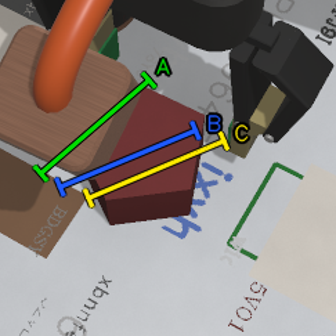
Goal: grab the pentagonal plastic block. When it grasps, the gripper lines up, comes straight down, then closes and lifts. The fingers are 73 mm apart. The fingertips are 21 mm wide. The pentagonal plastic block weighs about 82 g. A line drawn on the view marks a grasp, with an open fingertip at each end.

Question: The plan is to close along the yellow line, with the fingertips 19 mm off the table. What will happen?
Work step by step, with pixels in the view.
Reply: Open fingertips: (88, 198) and (223, 140)
Way in: clear.
The fingers overlap it by 14 mm from their tips.
Width at the pads: 61 mm
Once gripped, the pads press on it about 20° from head-on.
Weight: about 82 g
Center of mass: (142, 156), 10 mm horizontally from the middle of where it's gripped
The pads can hold that.
Answer: It's held firmly, and lifts cleanly.
